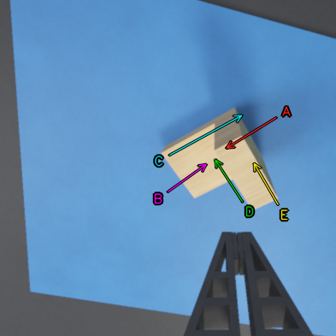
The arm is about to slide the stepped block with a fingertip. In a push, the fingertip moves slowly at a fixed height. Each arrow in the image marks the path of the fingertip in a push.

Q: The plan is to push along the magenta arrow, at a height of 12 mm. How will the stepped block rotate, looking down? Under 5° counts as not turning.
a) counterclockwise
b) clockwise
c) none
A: c
